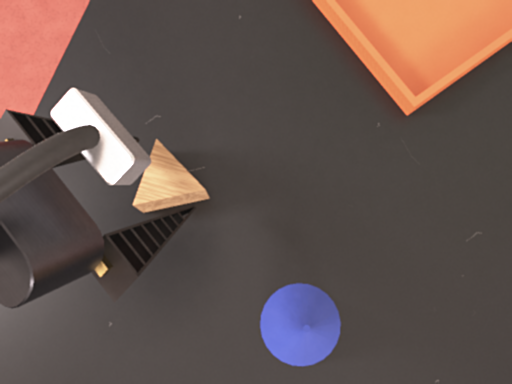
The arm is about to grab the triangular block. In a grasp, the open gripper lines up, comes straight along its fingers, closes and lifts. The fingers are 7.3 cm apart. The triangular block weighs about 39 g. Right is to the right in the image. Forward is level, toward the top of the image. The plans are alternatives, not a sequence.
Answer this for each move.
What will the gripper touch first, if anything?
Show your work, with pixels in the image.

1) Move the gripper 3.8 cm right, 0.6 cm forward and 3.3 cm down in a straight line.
Path of the gripper's tip: [164, 175] to [212, 177]
Height above the table: 4.1 cm to 0.8 cm
After 1.8 cm, a finger hits the triangular block at [158, 141].
Answer: The triangular block

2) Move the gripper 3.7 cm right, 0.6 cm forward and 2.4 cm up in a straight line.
Path of the gripper's tip: [164, 175] to [205, 160]
Height above the table: 4.1 cm to 6.5 cm
Nothing is in the way.
Answer: Nothing

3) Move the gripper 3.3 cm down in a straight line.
Path of the gripper's tip: [164, 175] to [170, 183]
Height above the table: 4.1 cm to 0.8 cm
Nothing is in the way.
Answer: Nothing
